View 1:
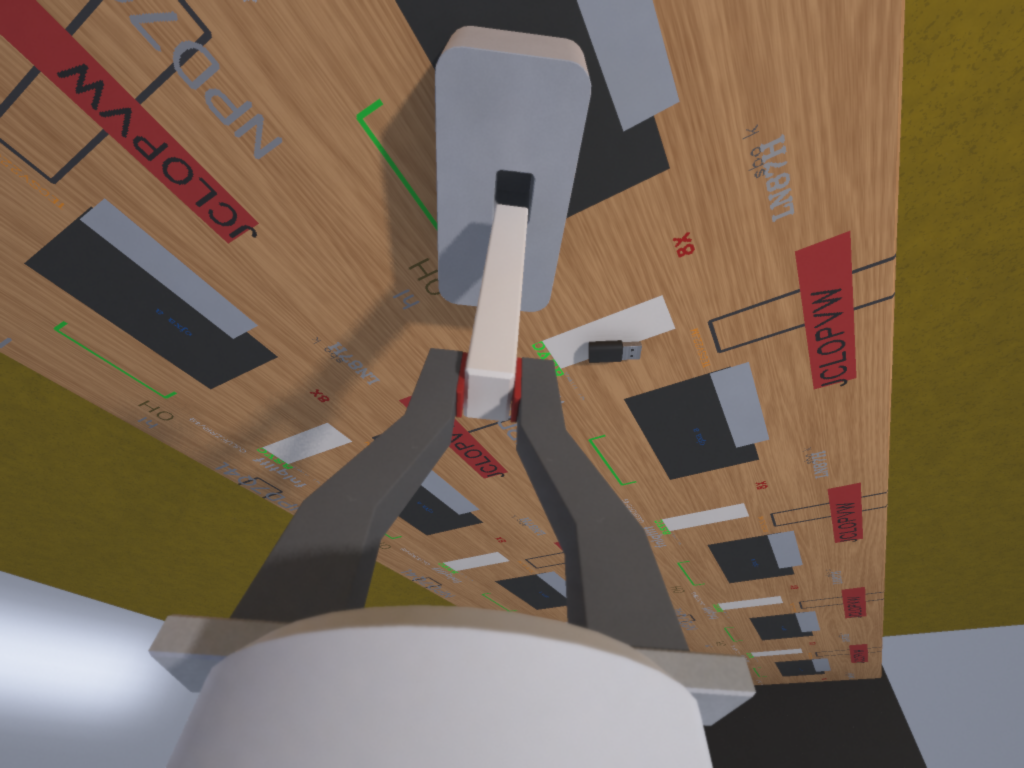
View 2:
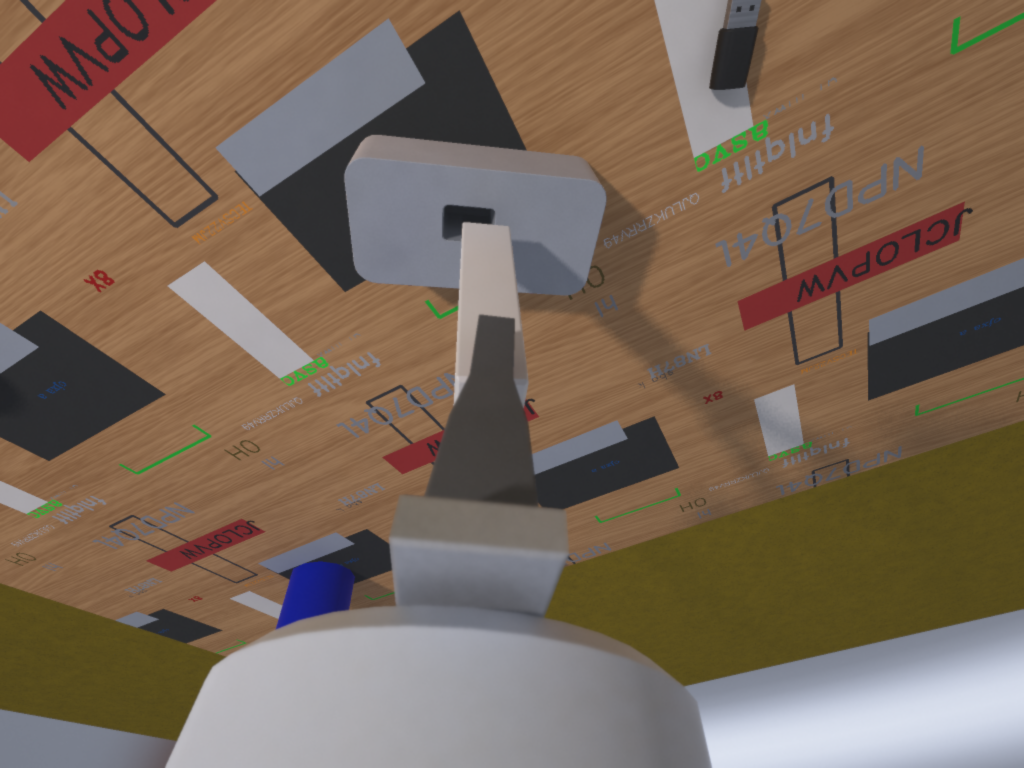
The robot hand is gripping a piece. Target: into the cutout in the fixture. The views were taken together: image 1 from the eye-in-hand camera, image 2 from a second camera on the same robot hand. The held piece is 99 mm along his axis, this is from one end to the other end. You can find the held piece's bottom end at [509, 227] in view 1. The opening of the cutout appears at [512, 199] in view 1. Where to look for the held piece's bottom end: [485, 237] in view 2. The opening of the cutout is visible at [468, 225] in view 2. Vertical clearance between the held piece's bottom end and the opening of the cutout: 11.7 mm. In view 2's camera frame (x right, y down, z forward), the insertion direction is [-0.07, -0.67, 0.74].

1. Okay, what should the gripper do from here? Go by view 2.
Move the piece 7.0 mm left. Then push it straight in.
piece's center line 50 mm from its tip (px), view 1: [500, 296]
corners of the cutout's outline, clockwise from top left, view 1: [496, 169], [535, 174], [528, 225], [492, 221]
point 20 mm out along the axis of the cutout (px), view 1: [510, 221]
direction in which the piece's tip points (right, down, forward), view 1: [0.06, -0.72, 0.69]
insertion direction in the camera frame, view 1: [0.04, -0.73, 0.68]
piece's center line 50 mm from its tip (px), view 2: [487, 301]
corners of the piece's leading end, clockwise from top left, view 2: [465, 223], [507, 227], [504, 251], [463, 248]
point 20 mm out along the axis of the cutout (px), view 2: [469, 245]
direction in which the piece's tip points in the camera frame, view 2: [-0.06, -0.68, 0.73]
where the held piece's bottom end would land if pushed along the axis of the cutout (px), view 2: [484, 226]
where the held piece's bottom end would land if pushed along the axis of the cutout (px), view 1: [510, 214]
